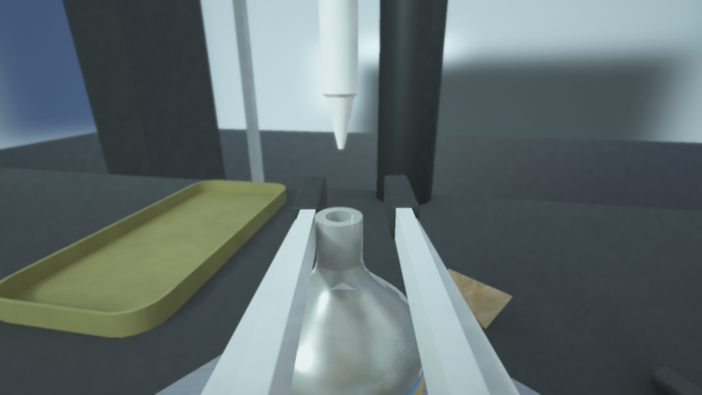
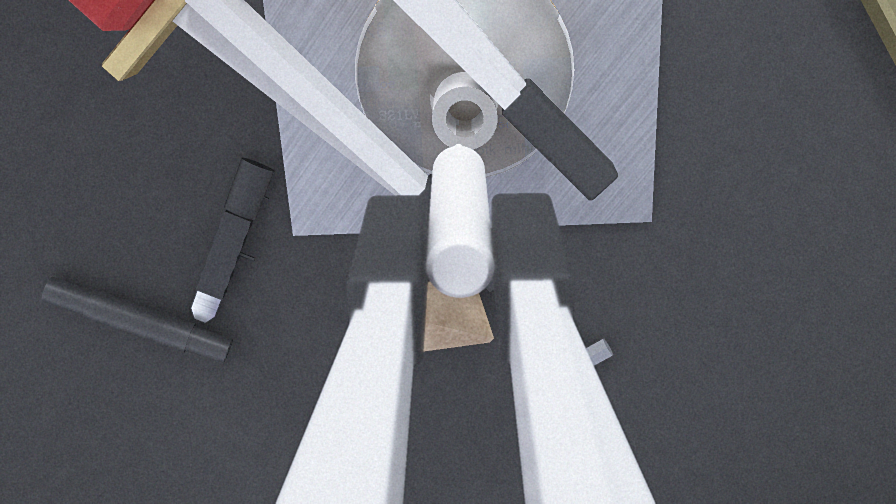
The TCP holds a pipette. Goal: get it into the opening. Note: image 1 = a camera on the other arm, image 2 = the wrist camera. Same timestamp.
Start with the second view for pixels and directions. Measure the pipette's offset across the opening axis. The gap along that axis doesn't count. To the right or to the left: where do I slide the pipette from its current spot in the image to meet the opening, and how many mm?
To the right, 1 mm
